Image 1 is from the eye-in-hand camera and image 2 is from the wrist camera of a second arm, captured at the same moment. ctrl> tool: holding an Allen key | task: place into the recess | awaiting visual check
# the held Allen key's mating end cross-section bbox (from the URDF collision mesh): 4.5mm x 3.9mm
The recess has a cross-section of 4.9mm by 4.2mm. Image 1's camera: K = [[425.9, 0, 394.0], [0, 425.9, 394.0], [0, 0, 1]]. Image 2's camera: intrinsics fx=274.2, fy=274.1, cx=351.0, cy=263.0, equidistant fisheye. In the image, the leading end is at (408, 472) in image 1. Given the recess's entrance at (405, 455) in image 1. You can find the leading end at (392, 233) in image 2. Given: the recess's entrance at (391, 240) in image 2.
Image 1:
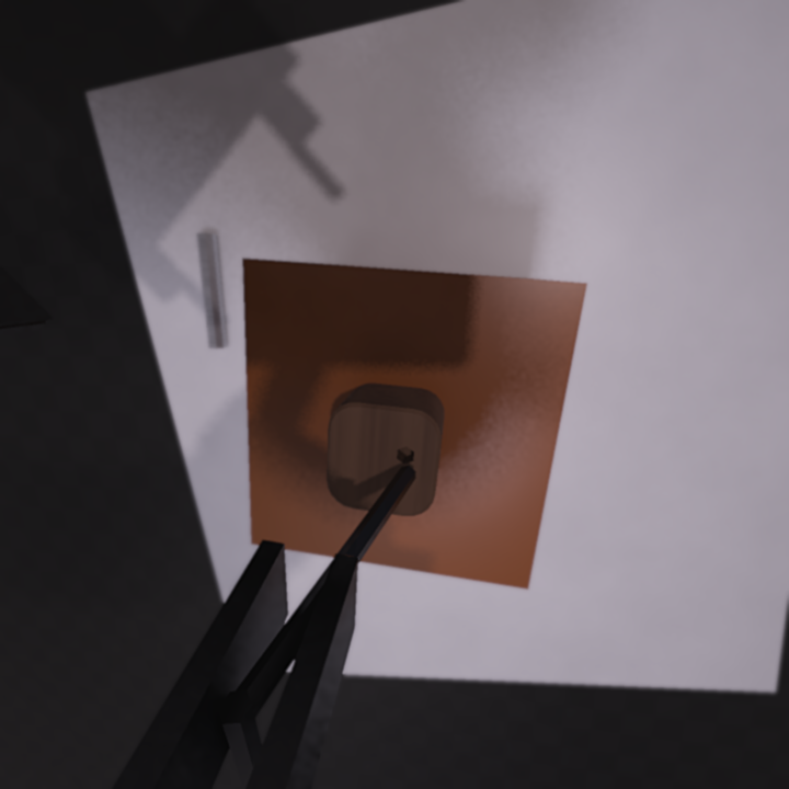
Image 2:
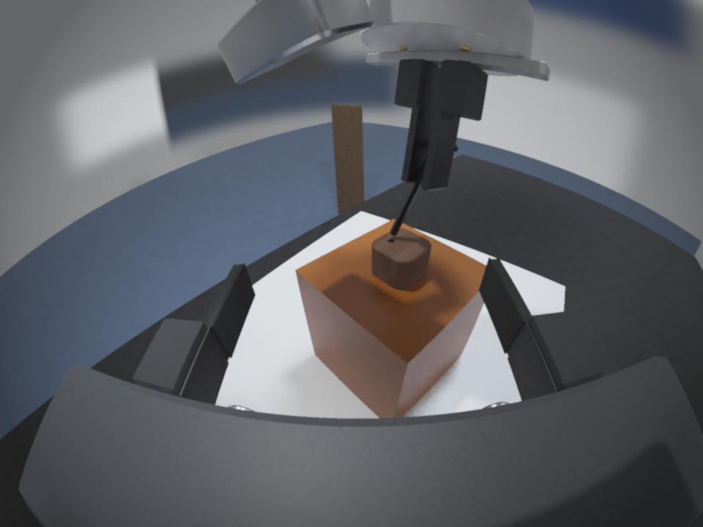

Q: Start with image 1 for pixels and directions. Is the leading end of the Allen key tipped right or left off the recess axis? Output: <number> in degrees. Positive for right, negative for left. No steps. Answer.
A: 13.5
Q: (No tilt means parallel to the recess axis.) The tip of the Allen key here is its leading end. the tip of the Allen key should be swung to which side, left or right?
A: left
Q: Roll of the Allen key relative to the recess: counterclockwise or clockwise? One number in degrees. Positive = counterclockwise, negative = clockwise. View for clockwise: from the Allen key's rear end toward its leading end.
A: -1.8
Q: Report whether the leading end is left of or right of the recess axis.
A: right
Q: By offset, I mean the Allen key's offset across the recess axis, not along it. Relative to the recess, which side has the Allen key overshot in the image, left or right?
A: Right
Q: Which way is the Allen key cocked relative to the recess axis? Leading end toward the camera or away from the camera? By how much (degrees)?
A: 15.2 degrees toward
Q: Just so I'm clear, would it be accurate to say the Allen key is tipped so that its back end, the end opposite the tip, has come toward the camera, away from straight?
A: No
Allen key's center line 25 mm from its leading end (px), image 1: (357, 544)
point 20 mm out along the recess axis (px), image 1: (392, 495)
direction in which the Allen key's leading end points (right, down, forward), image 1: [0.43, -0.42, 0.80]
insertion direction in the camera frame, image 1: [0.15, -0.27, 0.95]
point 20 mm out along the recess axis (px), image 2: (392, 209)
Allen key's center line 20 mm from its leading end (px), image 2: (406, 205)
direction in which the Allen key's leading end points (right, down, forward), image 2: [-0.30, 0.71, 0.64]
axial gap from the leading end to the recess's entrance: 3 mm
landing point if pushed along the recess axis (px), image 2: (392, 237)
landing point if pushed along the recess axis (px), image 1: (410, 467)
